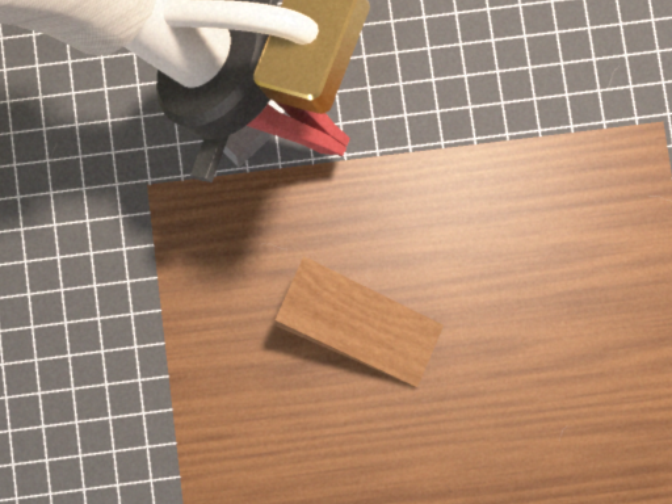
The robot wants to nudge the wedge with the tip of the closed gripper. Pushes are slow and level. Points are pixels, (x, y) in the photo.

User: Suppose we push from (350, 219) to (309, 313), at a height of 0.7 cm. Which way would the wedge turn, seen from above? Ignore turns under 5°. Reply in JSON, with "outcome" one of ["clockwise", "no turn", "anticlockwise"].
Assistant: {"outcome": "anticlockwise"}
